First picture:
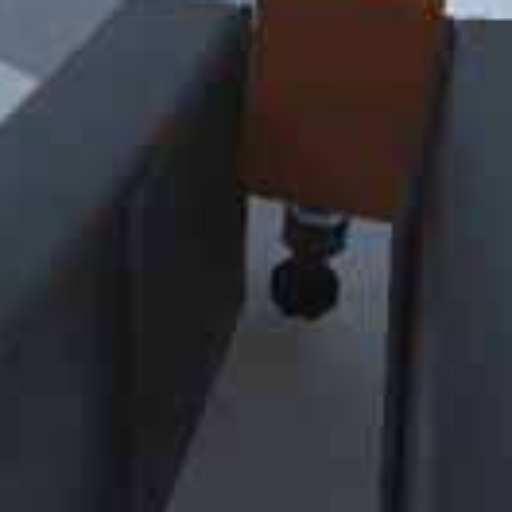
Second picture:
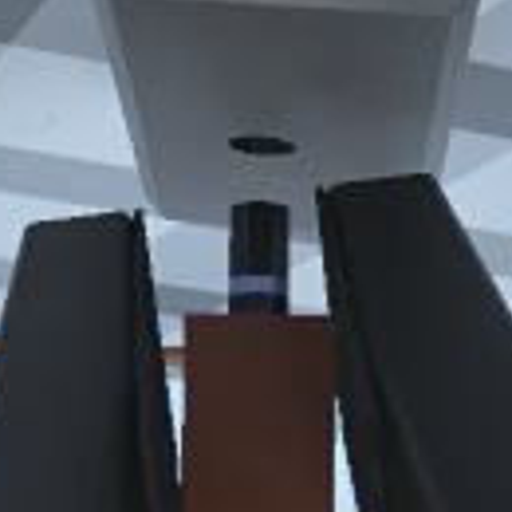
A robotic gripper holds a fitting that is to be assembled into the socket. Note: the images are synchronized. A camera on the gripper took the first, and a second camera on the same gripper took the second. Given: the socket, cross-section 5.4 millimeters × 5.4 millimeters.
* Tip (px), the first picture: (314, 234)
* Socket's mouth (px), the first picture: (304, 286)
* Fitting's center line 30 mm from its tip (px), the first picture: (349, 18)
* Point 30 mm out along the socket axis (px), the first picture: (370, 90)
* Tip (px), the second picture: (259, 208)
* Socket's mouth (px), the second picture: (262, 146)
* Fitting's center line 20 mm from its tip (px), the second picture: (257, 451)
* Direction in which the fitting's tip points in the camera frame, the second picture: [0.02, -0.96, 0.28]
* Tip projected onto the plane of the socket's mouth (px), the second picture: (264, 153)
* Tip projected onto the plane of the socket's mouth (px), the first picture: (305, 262)

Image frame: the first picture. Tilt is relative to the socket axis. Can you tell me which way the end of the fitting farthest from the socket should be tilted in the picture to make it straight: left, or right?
Right

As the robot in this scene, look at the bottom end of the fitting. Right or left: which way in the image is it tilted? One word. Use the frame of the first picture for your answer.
right

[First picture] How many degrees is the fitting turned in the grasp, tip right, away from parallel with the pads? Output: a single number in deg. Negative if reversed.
-8

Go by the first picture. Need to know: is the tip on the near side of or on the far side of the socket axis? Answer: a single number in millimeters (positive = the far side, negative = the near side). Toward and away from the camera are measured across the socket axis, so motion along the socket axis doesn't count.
2

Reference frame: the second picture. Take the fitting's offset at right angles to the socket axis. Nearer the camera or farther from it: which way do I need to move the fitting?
Nearer the camera.

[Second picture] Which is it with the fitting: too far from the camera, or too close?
Too far from the camera, 2 mm.
